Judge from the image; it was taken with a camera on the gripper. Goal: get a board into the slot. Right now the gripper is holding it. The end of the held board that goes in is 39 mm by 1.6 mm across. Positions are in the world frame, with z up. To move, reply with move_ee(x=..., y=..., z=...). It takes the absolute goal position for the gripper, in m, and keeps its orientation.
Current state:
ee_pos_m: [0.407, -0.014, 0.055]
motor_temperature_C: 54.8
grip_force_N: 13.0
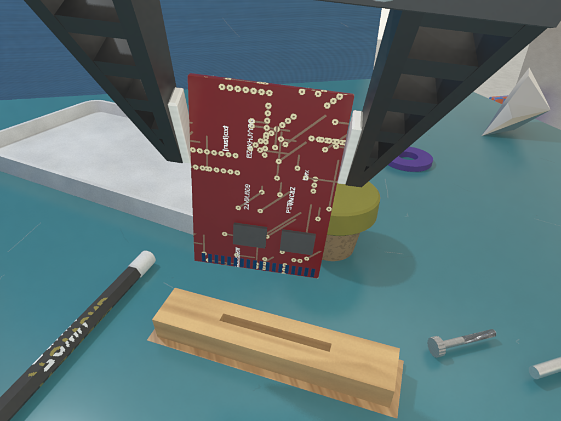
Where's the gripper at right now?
[0.407, -0.014, 0.055]
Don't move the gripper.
move_ee(x=0.407, y=-0.014, z=0.055)
